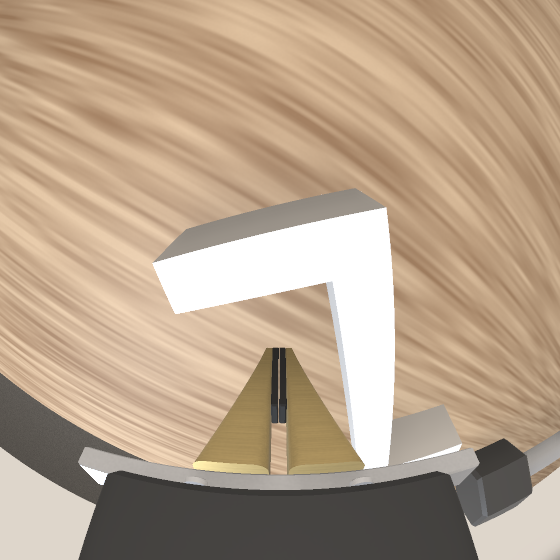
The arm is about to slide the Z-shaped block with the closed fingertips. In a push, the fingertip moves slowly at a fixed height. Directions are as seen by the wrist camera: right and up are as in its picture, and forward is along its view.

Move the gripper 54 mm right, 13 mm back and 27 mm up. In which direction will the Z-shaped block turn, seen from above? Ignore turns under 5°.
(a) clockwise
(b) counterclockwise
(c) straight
a

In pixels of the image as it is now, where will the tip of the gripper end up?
[440, 280]
